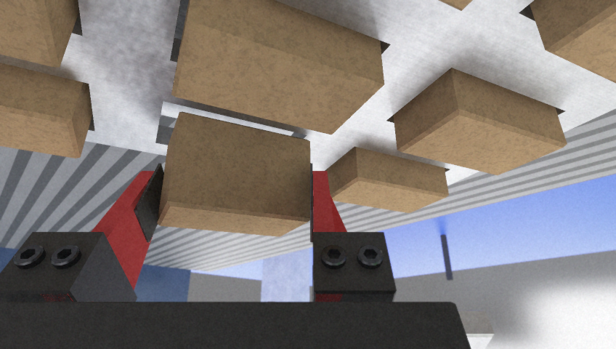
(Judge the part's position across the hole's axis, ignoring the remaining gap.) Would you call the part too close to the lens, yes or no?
Yes
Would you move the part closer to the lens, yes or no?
No
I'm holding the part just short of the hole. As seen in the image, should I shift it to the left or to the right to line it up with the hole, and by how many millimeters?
To the left, 3 mm
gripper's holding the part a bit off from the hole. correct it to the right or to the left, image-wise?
to the left
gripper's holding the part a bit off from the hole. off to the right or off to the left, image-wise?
to the right
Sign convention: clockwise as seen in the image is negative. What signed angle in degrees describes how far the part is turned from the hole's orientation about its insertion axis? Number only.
-2
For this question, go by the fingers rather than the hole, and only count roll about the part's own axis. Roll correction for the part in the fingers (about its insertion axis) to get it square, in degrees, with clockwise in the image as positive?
-27°
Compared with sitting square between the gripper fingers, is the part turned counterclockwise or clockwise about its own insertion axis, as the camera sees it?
Clockwise
